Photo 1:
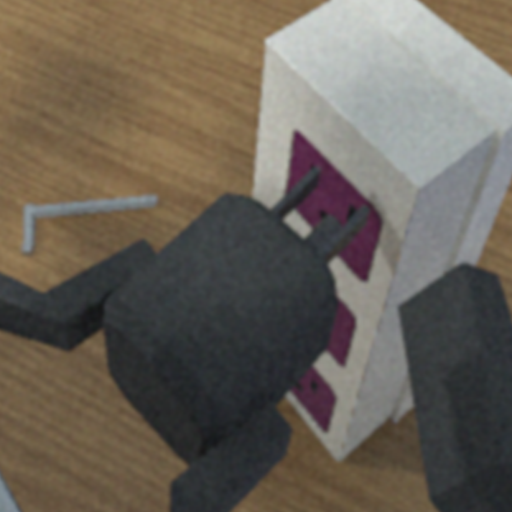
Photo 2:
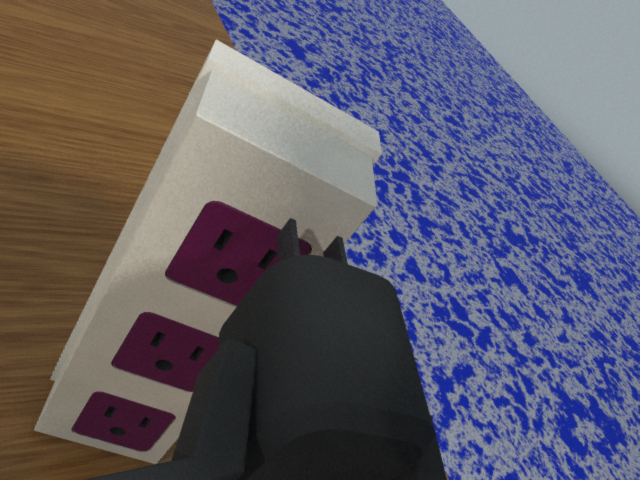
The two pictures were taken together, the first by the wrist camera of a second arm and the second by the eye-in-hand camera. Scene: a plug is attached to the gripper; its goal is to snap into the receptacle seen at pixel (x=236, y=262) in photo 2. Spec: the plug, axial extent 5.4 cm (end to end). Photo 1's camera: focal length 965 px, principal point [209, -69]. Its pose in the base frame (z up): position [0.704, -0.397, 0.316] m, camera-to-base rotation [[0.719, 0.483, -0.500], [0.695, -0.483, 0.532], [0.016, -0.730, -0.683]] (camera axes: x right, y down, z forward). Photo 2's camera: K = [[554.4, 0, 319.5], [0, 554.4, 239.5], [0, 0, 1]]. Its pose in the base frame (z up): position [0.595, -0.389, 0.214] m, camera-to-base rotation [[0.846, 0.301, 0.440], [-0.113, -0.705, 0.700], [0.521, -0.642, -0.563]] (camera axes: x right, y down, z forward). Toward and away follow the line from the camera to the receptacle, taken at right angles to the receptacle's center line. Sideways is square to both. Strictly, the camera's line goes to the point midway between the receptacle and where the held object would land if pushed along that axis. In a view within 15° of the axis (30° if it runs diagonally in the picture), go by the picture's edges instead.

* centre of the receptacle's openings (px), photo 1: [330, 207]
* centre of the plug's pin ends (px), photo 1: [338, 207]
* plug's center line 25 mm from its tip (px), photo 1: [258, 288]
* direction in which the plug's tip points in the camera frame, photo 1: [0.70, -0.48, 0.53]
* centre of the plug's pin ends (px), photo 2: [298, 249]
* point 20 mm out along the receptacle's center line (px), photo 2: [226, 320]
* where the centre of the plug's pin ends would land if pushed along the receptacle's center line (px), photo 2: [299, 228]
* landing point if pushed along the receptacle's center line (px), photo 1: [365, 188]

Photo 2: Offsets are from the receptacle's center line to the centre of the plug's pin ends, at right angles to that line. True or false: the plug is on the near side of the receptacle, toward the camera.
True

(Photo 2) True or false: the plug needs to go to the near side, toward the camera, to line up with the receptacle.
False

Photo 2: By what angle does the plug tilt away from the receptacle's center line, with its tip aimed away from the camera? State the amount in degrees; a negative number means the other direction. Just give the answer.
-3

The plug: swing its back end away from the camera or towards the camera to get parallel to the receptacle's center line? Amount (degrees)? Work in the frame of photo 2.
3° towards

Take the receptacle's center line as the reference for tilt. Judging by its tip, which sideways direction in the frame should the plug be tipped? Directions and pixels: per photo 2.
Right

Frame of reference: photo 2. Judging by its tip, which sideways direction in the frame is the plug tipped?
Left

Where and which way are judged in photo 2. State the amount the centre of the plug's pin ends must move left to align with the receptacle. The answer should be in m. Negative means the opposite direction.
0.0148

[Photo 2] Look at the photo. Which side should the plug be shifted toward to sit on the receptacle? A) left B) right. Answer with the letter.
A
